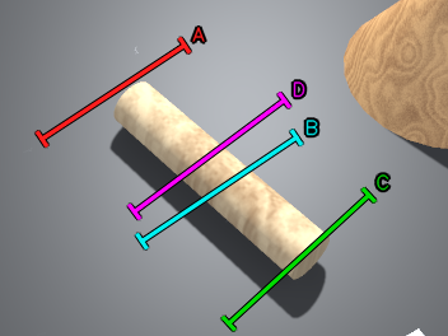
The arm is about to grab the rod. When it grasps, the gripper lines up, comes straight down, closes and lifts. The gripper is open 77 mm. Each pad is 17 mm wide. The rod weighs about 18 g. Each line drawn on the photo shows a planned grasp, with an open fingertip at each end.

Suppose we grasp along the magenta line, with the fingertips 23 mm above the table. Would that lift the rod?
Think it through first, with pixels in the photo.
Open fingertips: (134, 211) and (284, 100)
Way in: clear.
Between the pads: nothing. They close 3 mm short of it.
Answer: No
